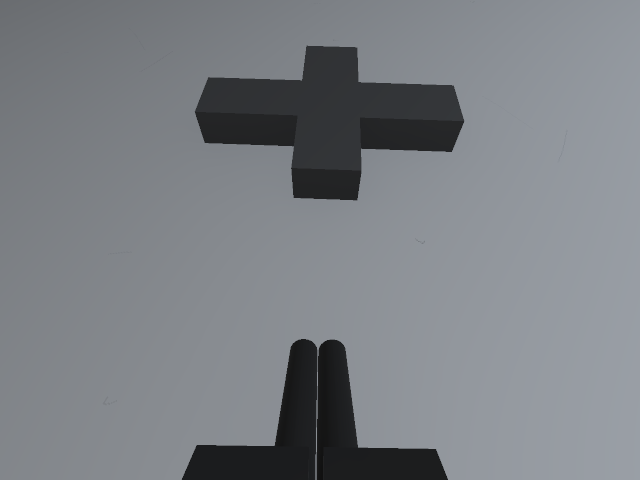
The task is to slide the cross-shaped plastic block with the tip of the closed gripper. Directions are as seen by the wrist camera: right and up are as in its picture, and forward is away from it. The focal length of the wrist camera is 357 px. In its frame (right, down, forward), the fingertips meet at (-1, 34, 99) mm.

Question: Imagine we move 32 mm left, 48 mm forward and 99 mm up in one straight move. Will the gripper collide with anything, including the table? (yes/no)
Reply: no

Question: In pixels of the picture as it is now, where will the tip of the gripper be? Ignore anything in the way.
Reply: (241, 82)

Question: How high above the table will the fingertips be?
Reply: 30 mm
